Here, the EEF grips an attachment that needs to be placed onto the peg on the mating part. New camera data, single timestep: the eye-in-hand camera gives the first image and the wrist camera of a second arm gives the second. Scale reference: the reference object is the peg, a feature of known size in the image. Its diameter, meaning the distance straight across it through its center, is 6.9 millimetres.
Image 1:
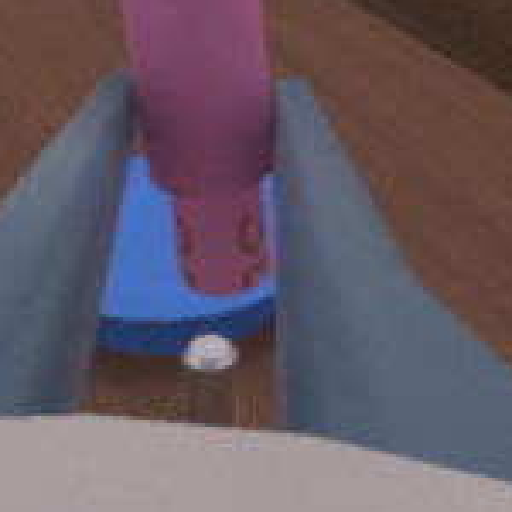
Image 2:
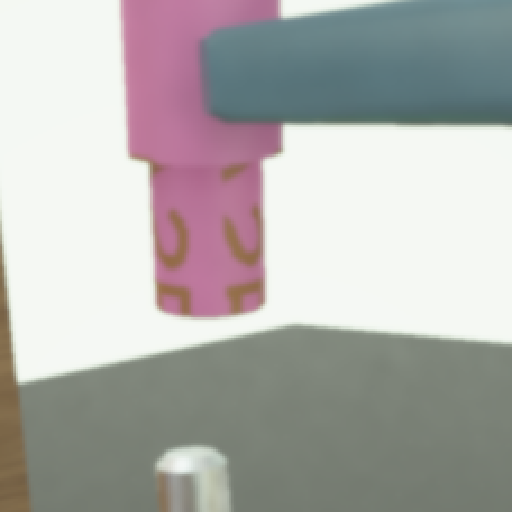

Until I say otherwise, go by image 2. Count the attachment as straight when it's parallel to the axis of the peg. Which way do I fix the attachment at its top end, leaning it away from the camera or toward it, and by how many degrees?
Away from the camera, 6°
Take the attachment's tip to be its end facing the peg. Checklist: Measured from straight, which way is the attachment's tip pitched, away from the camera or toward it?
The tip is pitched 6° away from the camera.
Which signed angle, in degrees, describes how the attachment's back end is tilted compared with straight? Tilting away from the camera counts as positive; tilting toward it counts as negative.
-6°
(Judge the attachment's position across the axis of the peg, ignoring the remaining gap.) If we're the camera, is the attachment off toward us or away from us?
away from us
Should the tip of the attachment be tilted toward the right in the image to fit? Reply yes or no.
yes
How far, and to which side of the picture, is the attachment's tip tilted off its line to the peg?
2° to the left
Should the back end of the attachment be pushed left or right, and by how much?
Left, 2°
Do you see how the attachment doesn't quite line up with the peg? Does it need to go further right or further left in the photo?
It needs to go further left.
